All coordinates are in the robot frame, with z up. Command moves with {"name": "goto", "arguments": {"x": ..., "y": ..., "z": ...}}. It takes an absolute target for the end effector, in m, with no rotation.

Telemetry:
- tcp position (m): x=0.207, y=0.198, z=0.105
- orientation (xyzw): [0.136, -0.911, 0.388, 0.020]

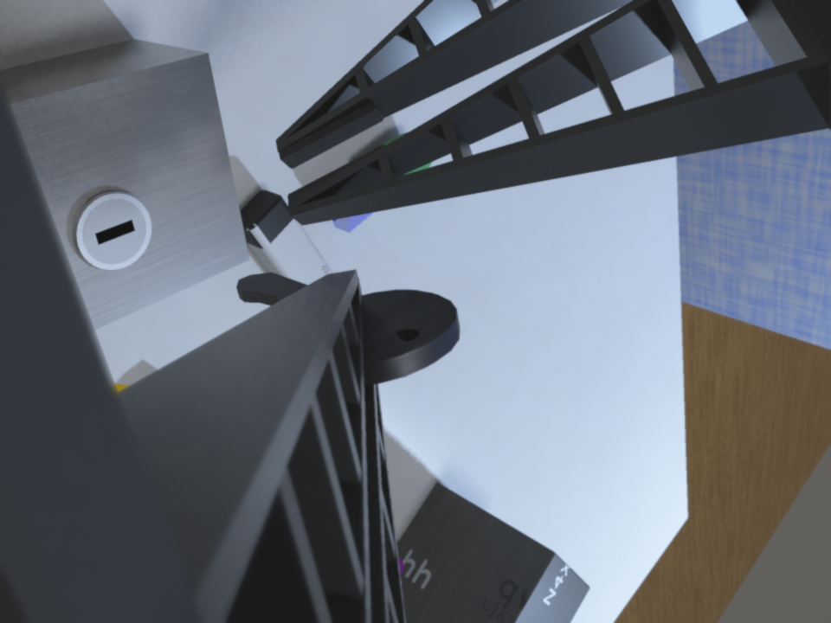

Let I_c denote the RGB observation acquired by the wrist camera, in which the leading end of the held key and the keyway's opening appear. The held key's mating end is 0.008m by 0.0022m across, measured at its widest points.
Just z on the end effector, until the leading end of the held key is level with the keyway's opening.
{"name": "goto", "arguments": {"x": 0.207, "y": 0.198, "z": 0.064}}
